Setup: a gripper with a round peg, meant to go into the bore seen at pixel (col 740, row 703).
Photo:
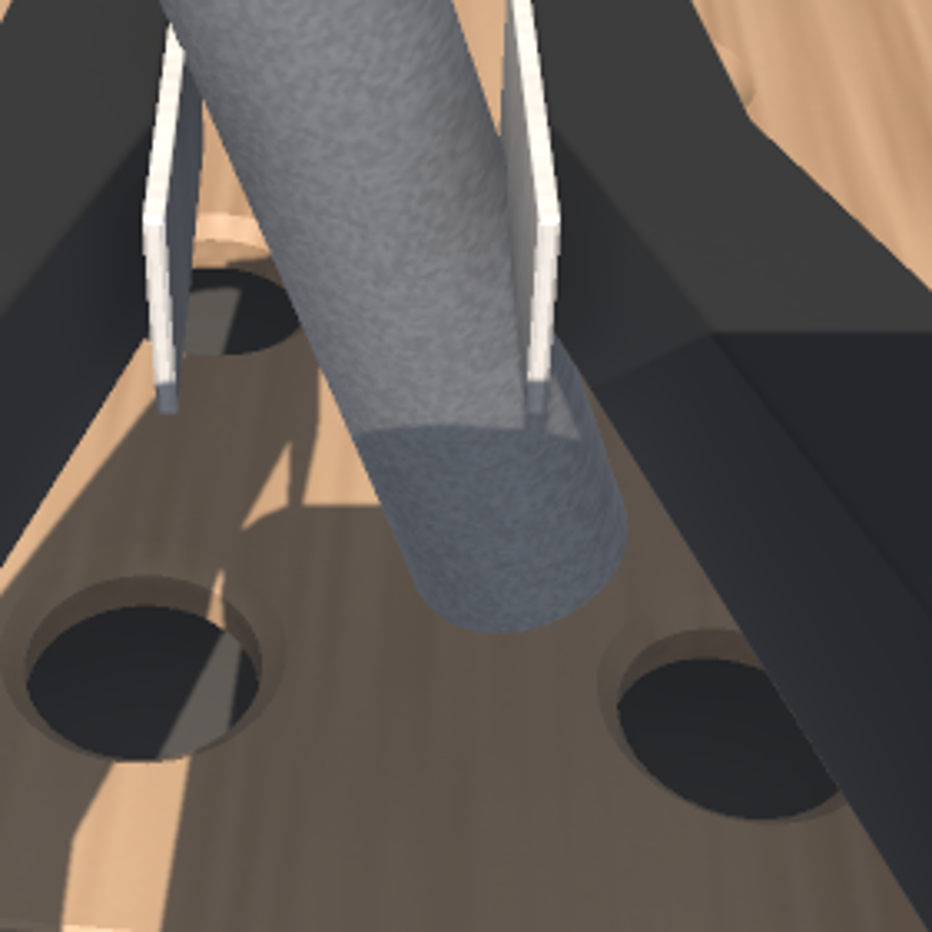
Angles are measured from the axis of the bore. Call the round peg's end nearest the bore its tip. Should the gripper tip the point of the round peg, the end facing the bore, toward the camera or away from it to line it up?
Toward the camera
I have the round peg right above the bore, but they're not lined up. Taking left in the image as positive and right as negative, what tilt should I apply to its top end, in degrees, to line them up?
-20°
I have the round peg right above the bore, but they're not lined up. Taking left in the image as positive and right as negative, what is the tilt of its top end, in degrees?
20°
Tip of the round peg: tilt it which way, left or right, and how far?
20° to the left
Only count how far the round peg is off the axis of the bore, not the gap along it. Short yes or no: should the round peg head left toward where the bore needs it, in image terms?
No
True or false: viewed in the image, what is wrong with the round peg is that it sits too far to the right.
False
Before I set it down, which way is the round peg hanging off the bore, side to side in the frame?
Left
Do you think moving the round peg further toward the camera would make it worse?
Yes
